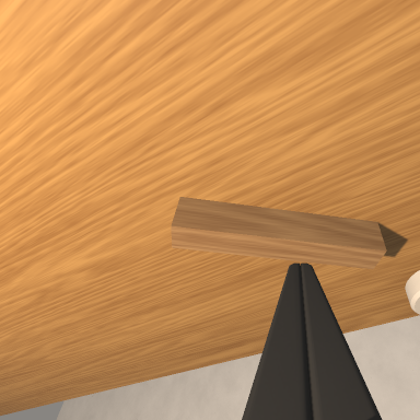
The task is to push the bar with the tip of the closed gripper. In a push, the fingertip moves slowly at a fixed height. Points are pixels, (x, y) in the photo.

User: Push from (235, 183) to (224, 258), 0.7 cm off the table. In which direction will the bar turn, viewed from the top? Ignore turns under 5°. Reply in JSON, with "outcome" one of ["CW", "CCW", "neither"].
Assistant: {"outcome": "CCW"}

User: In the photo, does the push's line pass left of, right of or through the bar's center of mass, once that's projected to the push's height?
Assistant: Left of it

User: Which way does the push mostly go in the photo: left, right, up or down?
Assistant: down
